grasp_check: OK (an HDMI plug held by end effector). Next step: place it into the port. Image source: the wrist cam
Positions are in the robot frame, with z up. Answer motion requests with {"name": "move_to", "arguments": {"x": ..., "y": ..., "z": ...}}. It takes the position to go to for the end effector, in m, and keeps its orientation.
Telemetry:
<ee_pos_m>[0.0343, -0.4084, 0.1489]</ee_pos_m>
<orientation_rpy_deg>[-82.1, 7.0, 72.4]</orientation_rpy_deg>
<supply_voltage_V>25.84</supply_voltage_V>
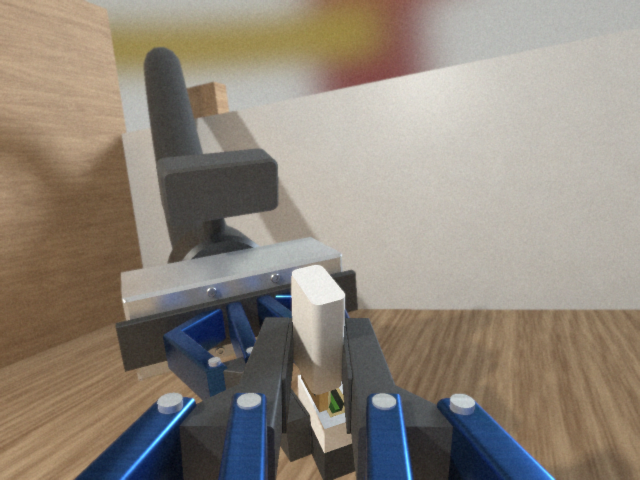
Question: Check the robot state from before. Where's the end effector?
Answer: [0.0343, -0.4084, 0.1489]
